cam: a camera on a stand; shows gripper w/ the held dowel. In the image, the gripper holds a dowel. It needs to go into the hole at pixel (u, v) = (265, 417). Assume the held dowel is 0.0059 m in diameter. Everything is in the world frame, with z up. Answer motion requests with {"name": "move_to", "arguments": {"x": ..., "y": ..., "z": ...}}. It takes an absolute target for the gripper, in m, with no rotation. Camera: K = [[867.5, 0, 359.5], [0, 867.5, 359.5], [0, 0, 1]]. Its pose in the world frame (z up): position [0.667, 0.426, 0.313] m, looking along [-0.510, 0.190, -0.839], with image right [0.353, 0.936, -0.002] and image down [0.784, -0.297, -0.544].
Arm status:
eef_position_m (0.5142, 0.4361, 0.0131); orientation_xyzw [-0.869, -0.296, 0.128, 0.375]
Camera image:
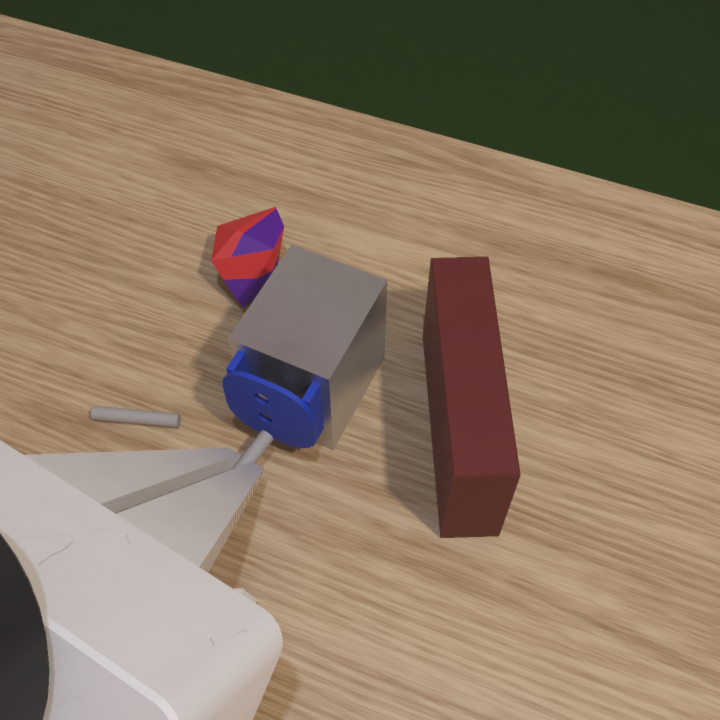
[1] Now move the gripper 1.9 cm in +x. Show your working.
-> Now at (0.5142, 0.4361, 0.0131)
Move by (0.0190, 0.0000, 0.0000)
x: 0.5142 + 0.0190 = 0.5332
y: 0.4361 + 0.0000 = 0.4361
z: 0.0131 + 0.0000 = 0.0131
So: {"name": "move_to", "arguments": {"x": 0.5332, "y": 0.4361, "z": 0.0131}}

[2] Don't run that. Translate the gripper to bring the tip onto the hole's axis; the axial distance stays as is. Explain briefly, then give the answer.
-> Now at (0.5142, 0.4361, 0.0131)
Move by (0.0002, 0.0002, 0.0133)
x: 0.5142 + 0.0002 = 0.5144
y: 0.4361 + 0.0002 = 0.4363
z: 0.0131 + 0.0133 = 0.0264
So: {"name": "move_to", "arguments": {"x": 0.5144, "y": 0.4363, "z": 0.0264}}
